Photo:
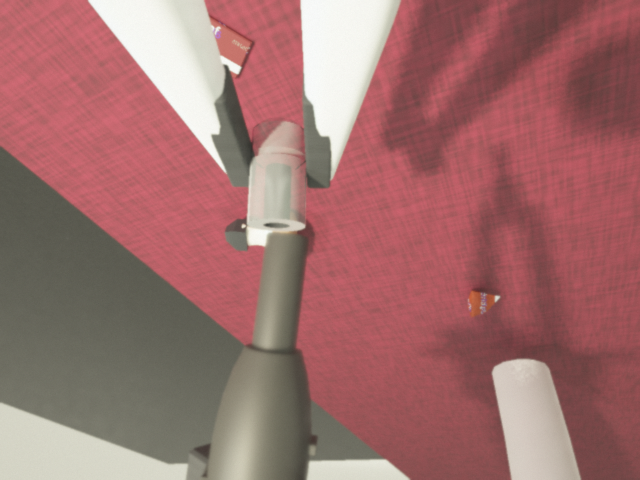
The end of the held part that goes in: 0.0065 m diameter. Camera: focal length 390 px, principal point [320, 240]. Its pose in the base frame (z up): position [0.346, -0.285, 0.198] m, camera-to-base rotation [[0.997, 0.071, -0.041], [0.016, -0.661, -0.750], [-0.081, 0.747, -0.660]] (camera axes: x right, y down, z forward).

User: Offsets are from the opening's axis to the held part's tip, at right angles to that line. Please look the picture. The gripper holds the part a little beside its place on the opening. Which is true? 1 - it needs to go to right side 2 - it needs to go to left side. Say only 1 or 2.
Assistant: 2

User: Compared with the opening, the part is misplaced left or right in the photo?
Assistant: Right

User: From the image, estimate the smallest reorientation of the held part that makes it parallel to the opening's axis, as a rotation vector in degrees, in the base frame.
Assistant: [-4, 5, 3]

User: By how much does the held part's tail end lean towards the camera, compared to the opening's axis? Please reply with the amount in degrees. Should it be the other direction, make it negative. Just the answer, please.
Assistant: -5

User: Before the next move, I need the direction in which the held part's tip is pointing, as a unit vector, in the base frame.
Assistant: [0.04, 0.57, -0.82]

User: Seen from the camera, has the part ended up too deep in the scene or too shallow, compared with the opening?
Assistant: Too shallow

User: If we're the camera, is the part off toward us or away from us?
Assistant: toward us

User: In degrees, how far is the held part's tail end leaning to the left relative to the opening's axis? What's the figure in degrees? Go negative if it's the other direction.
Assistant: 5

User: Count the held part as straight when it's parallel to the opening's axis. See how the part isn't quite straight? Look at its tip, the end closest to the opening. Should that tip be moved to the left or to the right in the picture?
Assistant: Left

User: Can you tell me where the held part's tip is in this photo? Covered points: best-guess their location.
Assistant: [288, 235]

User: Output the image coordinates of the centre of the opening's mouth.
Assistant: [276, 225]

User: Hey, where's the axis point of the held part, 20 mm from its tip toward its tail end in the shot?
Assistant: [271, 370]

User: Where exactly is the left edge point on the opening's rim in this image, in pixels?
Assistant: [263, 225]

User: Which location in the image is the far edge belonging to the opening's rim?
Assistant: [276, 228]

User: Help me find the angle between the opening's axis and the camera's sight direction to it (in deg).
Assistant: 77

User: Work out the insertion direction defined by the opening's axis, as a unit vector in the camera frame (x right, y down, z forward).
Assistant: [0.02, -0.98, 0.18]

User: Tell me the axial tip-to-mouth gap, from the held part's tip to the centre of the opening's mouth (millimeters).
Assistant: 12.1

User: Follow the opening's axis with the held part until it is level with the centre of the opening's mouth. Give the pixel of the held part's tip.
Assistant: [290, 160]
